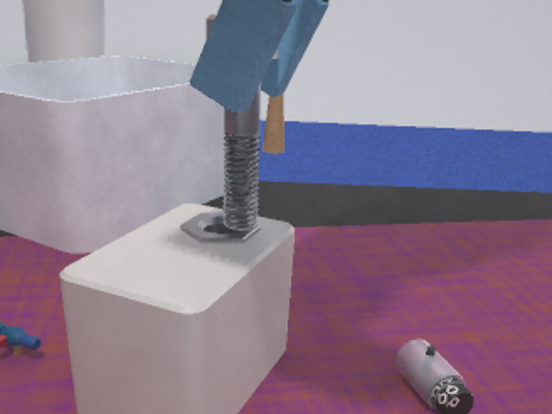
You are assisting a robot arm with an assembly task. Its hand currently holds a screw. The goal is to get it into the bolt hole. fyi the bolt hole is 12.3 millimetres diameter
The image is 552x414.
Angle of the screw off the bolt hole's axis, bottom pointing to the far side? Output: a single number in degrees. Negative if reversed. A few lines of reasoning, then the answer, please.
If it were straight, the screw would be seen about 69° from end-on
It's seen about 68° from end-on
Its upper end leans 69 - 68 = 1° to the near side, so its bottom points to the far side
Final answer: +1
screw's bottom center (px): (240, 224)
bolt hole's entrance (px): (220, 224)
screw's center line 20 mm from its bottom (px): (241, 167)
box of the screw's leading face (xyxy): [223, 218, 257, 230]
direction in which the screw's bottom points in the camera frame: [-0.03, 0.89, 0.45]
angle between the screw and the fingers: 26°
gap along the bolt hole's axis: 2.0 mm
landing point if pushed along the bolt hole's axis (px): (240, 229)
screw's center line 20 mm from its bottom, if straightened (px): (242, 167)
